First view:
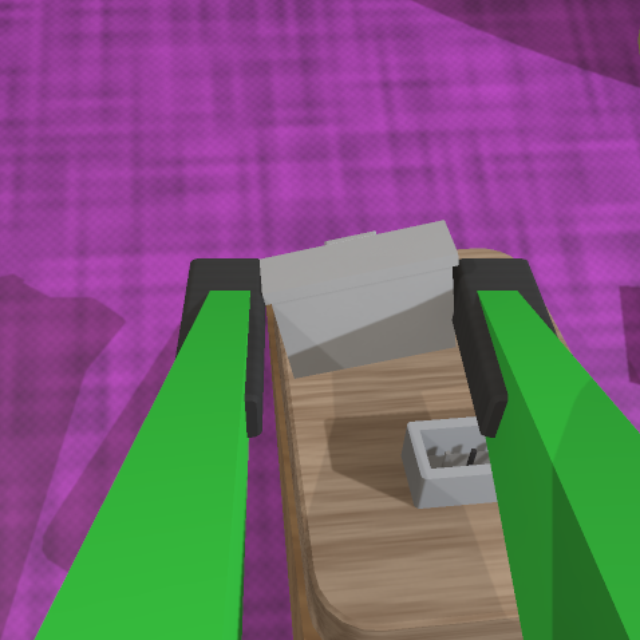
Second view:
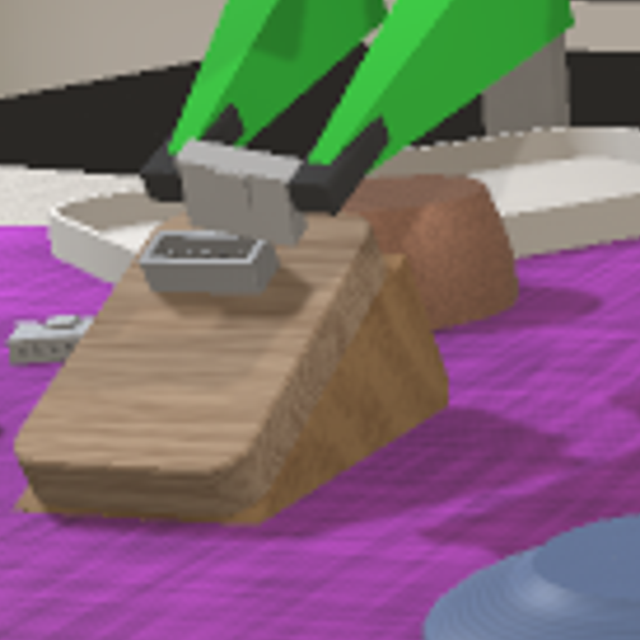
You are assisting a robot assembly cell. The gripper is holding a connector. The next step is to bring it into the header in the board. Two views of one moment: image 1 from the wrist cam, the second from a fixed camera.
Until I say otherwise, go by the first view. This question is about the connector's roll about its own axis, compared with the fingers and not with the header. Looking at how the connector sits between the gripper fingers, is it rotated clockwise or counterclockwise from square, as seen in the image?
Counterclockwise
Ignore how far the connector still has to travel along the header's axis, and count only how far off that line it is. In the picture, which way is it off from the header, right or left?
left
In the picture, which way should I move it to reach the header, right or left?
right
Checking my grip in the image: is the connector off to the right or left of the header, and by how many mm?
Left, 22.4 mm
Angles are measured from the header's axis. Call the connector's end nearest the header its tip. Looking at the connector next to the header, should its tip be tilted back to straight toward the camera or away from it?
Its tip should be tilted back toward the camera.
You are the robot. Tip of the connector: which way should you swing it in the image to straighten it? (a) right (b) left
b
